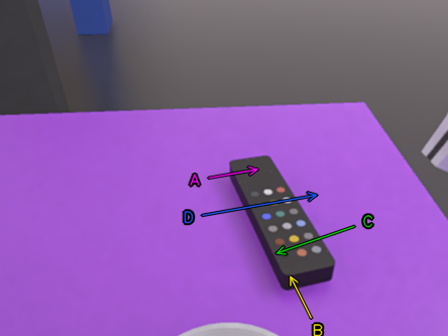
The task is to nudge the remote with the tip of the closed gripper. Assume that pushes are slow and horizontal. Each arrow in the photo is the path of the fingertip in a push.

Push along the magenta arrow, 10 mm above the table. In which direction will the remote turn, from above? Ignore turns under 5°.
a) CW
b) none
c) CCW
a
